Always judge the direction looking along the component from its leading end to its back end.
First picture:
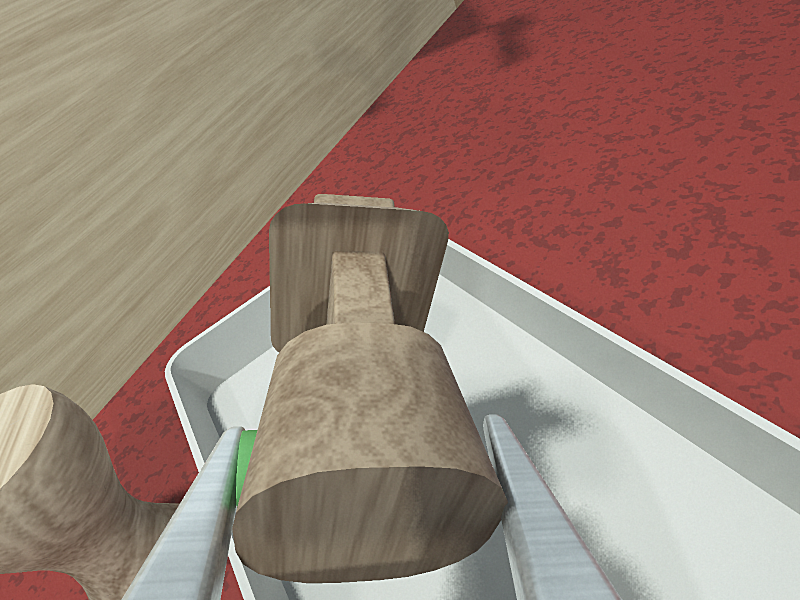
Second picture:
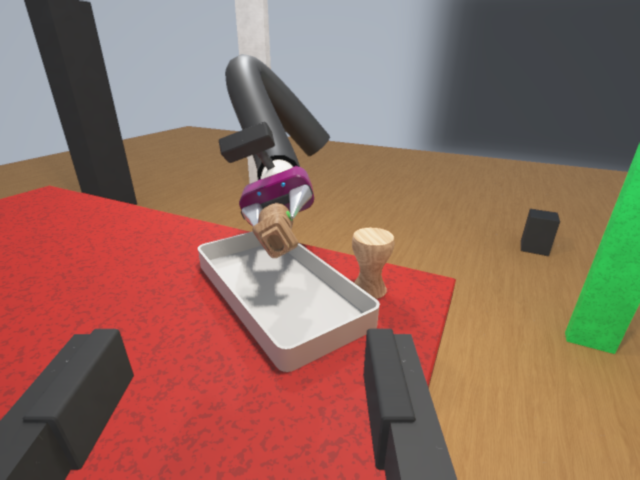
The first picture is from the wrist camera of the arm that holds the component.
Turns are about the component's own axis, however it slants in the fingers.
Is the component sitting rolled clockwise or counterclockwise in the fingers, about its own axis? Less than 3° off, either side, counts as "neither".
counterclockwise

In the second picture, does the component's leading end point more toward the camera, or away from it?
toward
